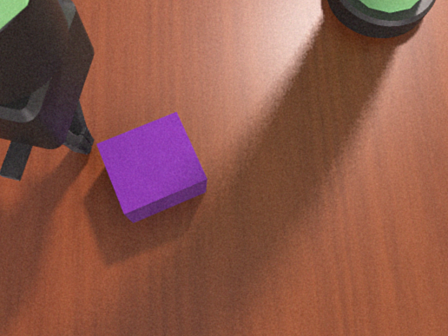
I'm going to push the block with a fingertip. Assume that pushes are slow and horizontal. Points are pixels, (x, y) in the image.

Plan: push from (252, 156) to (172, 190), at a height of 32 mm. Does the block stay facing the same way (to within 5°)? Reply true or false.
false
